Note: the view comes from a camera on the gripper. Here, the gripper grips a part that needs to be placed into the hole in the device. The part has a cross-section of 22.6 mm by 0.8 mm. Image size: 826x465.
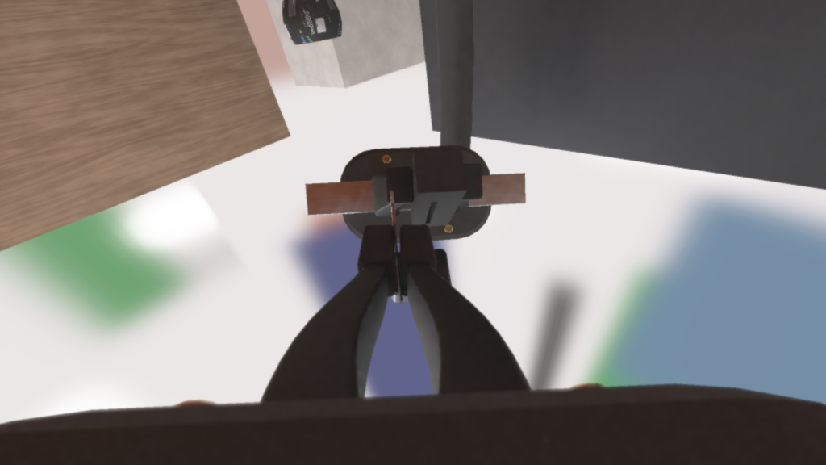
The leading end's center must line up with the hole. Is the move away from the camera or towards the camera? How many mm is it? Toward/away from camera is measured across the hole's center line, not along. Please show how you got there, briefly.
Leading end at [392, 204], hole at [431, 214]
Gap along the axis ≈ 0.2 mm
Pushed straight in, it lands at [392, 204]
Its miss has a component of 13.1 px towards the camera
Scale that way ≈ 0.98 px/mm
Offset = 13.1 / 0.98 = 13.4 mm
Final answer: away, 13.4 mm
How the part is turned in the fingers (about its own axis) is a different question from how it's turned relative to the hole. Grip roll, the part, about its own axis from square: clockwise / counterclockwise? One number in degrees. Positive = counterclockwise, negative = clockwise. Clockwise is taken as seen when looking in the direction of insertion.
0
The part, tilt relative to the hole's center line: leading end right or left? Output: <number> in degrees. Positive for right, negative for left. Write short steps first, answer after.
Leading end at [392, 204]
30 mm back along its center line: [400, 297]
If it were straight, that would be at [398, 297]
The difference has a component of 2.6 px right
At about 3.3 px/mm, that's 2.6 / 3.3 = 0.8 mm
Its back end leans asin(0.8 / 30) = 2° that way, so its leading end points left
Final answer: -2
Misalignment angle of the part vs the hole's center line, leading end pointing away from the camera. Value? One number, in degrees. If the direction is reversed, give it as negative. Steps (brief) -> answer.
If it were straight, the part would be seen about 69° from end-on
It's seen about 69° from end-on
Its back end leans 69 - 69 = 0°
Final answer: 0
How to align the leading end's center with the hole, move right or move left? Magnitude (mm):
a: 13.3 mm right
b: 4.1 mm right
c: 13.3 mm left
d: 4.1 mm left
a
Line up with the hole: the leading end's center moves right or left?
right
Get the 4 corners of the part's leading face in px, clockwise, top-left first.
[390, 190], [392, 190], [393, 215], [391, 215]
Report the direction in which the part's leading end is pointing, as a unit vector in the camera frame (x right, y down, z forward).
[-0.10, -0.96, 0.27]
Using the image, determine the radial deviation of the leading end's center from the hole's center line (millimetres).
18.9 mm
